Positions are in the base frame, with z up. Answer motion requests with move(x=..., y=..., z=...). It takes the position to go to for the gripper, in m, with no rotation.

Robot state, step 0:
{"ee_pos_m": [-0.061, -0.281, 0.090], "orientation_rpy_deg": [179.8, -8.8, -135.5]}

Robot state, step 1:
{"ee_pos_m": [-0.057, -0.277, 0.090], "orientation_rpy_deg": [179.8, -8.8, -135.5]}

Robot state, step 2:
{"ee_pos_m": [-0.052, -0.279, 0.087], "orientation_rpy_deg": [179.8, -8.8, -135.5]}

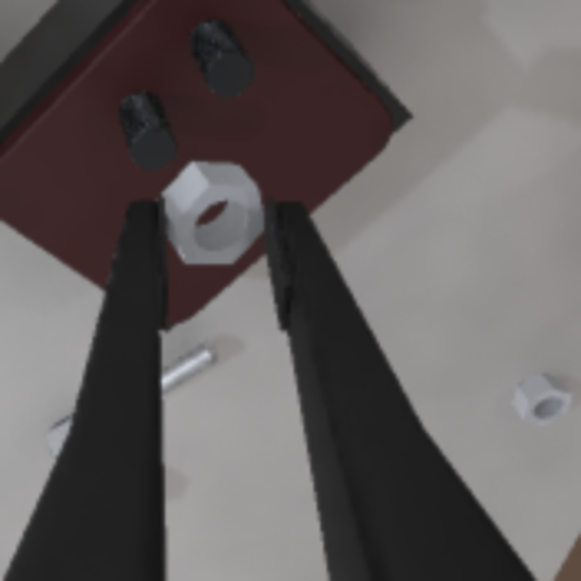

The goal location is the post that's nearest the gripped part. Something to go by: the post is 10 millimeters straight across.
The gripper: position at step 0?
[-0.061, -0.281, 0.090]
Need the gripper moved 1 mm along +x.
move(x=-0.051, y=-0.279, z=0.087)
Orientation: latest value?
[179.8, -8.8, -135.5]
